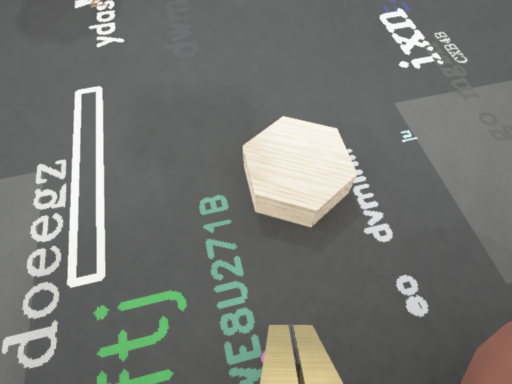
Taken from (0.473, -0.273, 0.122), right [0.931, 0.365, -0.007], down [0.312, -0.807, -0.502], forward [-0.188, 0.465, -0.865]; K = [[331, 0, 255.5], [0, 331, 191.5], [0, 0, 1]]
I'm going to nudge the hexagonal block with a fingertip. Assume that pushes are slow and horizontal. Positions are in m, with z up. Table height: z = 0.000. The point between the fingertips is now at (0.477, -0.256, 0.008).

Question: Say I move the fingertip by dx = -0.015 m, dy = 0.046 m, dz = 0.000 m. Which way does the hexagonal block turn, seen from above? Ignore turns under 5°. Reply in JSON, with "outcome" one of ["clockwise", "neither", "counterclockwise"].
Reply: {"outcome": "neither"}
